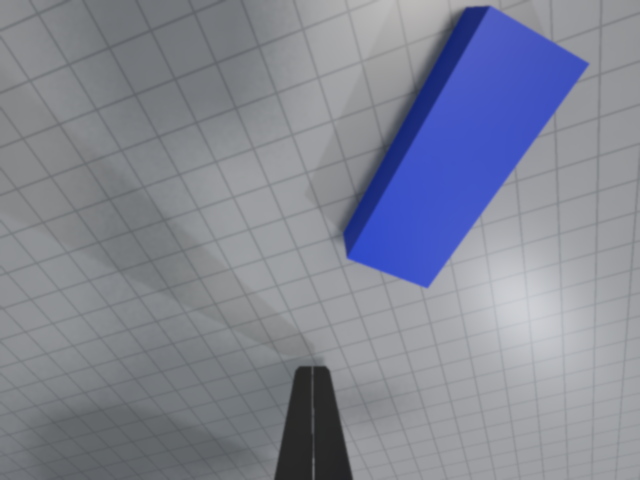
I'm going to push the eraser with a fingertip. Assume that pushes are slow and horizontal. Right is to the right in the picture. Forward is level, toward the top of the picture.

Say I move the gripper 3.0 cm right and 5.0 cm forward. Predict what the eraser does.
It slides, and turns counterclockwise by about 15° (seen from above).

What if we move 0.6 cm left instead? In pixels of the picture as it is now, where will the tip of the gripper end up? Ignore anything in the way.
(294, 370)

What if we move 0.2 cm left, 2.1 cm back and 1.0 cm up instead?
(306, 441)

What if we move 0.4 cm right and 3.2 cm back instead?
(325, 433)
